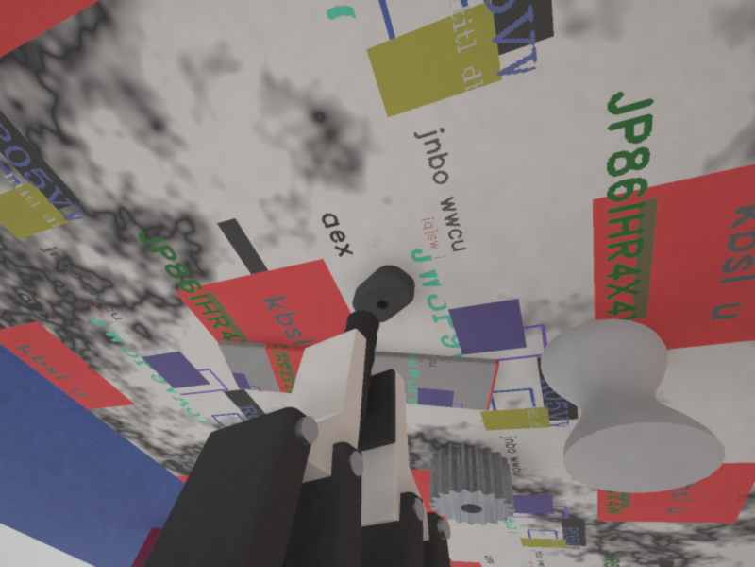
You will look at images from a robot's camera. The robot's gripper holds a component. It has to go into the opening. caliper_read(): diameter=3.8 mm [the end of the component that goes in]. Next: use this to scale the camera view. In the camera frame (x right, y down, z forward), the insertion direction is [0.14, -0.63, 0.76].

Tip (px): (364, 314)
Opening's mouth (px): (382, 304)
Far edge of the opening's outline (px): (381, 309)
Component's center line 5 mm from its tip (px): (363, 323)
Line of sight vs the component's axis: 40°
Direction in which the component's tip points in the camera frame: [0.10, -0.56, 0.82]
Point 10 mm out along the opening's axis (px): (379, 324)
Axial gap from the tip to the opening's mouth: 5.1 mm
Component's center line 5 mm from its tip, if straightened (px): (362, 324)
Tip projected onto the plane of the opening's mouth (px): (367, 304)
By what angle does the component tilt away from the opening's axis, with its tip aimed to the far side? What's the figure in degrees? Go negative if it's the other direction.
+5
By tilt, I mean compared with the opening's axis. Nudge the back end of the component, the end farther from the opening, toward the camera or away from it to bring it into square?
Away from it
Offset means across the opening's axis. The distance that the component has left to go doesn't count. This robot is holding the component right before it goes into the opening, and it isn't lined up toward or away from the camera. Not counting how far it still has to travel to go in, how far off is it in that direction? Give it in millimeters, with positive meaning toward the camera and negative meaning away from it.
-1.5 mm
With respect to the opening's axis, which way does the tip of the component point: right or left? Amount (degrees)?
1° left
